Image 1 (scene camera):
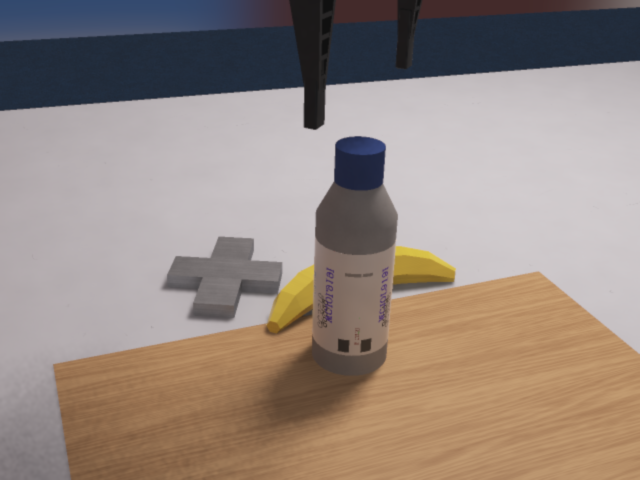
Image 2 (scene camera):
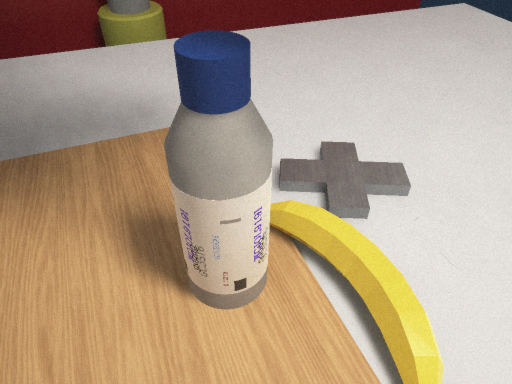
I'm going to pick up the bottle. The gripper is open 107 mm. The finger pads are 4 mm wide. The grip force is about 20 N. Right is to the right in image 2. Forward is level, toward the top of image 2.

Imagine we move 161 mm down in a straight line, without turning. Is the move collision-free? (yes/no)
no
